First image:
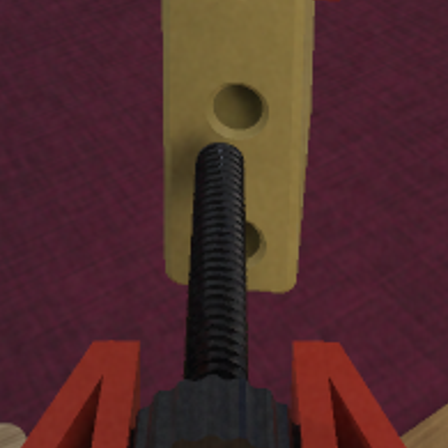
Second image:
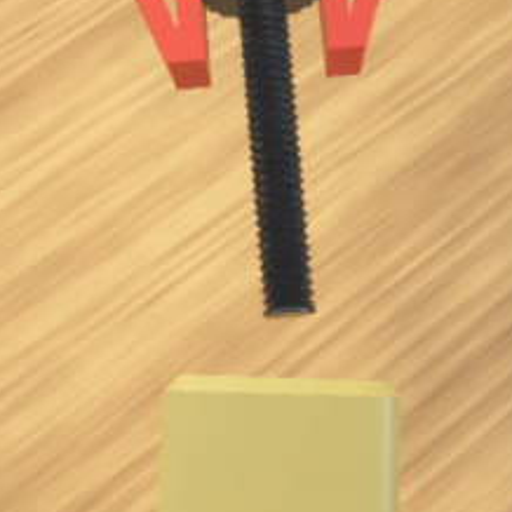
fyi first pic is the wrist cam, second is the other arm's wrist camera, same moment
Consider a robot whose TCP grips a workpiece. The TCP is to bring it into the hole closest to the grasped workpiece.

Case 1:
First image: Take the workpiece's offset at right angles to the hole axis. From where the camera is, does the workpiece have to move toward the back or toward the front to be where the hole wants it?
front
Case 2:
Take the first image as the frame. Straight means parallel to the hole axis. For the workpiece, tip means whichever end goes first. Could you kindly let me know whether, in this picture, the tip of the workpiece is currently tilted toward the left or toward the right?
The tip is tilted toward the left.
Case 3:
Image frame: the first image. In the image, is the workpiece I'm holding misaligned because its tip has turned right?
No
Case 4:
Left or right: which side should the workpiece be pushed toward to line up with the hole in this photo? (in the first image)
right
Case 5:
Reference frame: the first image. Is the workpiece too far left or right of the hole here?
left
